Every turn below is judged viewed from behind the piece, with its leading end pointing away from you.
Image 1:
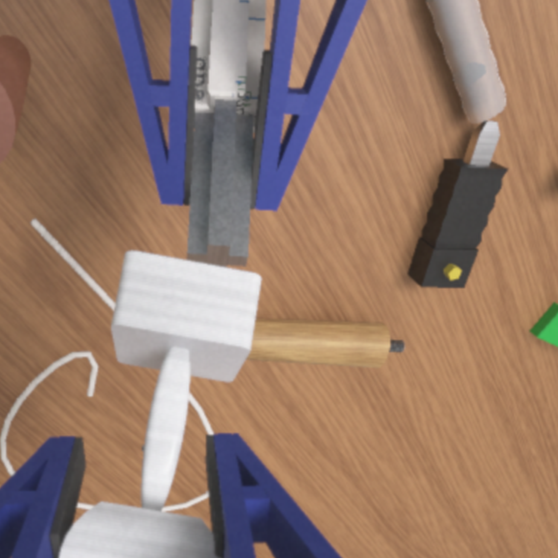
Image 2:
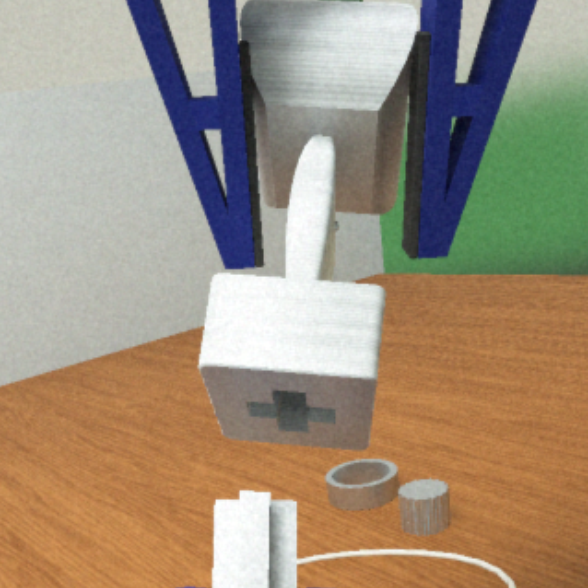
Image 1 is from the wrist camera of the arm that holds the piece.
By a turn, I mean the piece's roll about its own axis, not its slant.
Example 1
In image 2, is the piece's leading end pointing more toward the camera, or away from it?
toward
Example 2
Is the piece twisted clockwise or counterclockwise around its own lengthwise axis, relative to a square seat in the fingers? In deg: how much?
3.1 degrees clockwise
